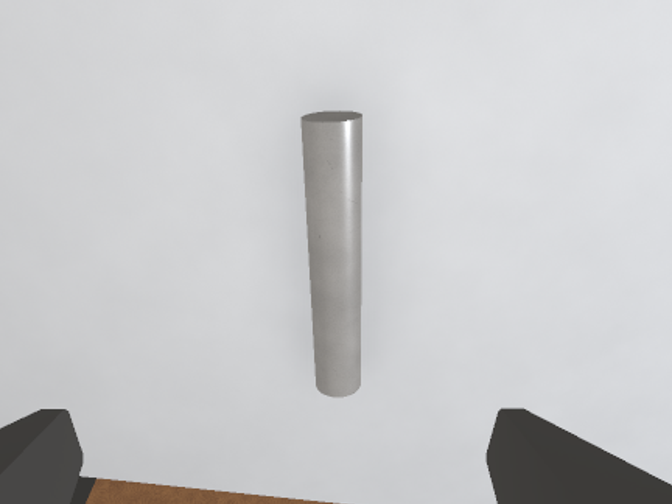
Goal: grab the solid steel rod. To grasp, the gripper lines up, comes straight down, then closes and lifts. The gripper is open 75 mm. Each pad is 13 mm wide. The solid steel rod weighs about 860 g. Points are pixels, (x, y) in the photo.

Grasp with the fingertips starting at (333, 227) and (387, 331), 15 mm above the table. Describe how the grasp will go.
A finger hits the solid steel rod on the way in.
